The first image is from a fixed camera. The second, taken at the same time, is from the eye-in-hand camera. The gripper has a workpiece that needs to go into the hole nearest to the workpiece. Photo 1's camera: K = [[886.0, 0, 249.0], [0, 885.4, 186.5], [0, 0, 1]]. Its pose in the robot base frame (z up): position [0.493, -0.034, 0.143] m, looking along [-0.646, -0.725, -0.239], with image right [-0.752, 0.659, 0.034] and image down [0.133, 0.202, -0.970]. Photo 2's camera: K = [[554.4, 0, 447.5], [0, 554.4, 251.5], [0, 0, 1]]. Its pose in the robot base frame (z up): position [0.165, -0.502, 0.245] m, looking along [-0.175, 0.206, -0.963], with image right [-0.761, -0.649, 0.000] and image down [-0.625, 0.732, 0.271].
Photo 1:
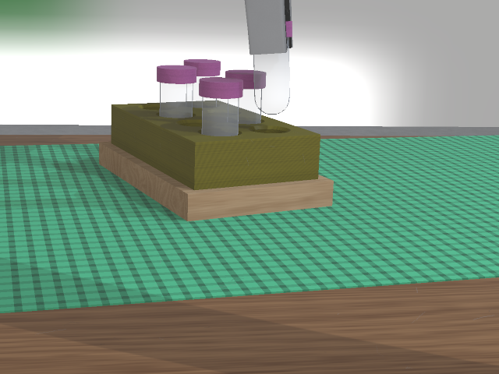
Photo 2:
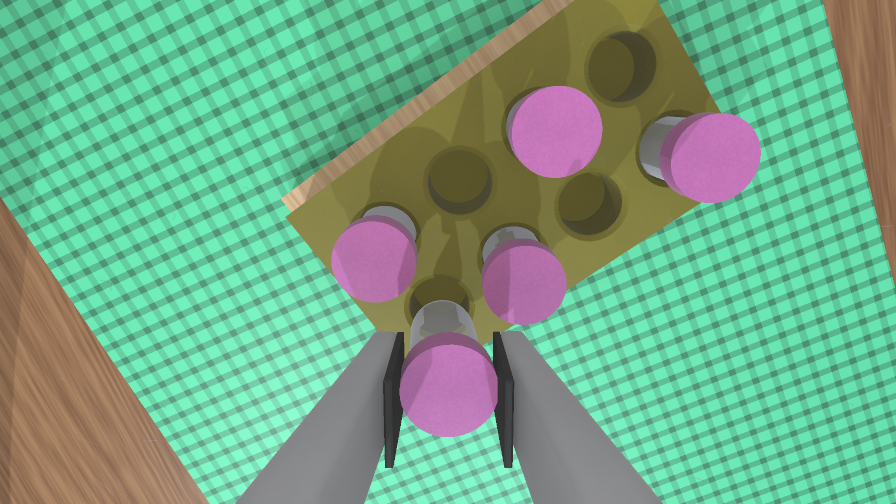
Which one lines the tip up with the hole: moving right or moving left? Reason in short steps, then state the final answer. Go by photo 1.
Tip at (272, 114), hole at (269, 129)
Gap along the axis ≈ 9.4 mm
Pushed straight in, it lands at (271, 129)
Its miss has a component of 3.0 px right
Scale that way ≈ 1.58 px/mm
Offset = 3.0 / 1.58 = 1.9 mm
=> Left
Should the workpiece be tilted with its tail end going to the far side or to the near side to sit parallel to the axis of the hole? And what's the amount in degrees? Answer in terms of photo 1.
Near side, 3 degrees
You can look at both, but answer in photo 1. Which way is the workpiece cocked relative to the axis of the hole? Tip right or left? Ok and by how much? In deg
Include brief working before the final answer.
Tip at (272, 114)
30 mm back along its center line: (271, 66)
If it were straight, that would be at (274, 67)
The difference has a component of 3.0 px left
At about 1.6 px/mm, that's 3.0 / 1.6 = 1.9 mm
Its tail end leans asin(1.9 / 30) = 4° that way, so its tip points right
=> Right, 4 degrees
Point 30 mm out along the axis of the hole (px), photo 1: (270, 82)
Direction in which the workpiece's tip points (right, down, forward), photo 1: [0.03, 0.98, 0.18]
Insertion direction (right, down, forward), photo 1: [-0.03, 0.97, 0.24]
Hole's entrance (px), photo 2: (439, 308)
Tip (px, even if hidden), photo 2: (441, 321)
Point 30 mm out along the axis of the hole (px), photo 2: (437, 341)
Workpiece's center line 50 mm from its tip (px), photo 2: (448, 379)
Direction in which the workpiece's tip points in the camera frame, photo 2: [-0.05, -0.20, 0.98]
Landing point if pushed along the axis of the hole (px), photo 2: (441, 312)
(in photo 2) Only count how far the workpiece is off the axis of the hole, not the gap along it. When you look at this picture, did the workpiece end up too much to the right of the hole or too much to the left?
right
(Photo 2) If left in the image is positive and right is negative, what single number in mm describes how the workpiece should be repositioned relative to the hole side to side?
+0.9 mm
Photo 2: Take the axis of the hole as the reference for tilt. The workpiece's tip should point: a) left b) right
b
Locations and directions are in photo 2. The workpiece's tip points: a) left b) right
a
